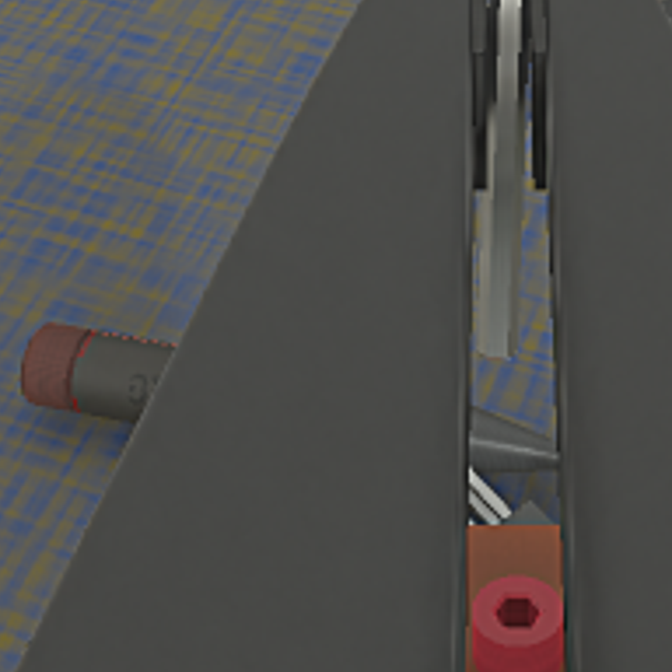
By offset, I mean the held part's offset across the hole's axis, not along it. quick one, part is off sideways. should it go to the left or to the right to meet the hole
to the right
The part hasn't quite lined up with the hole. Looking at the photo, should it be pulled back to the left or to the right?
It should be pulled back to the right.
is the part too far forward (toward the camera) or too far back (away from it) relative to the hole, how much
too far back, 2.7 mm
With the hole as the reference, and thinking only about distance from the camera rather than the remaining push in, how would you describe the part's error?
Further from the camera than the target
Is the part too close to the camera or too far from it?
Too far
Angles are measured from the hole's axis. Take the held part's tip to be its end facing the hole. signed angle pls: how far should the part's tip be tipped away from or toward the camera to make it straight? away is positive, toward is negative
+19°
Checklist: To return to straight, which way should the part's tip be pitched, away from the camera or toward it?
The tip should be pitched 19° away from the camera.
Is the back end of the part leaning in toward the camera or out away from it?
away
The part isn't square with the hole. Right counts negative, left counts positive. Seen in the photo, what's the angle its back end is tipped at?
-3°
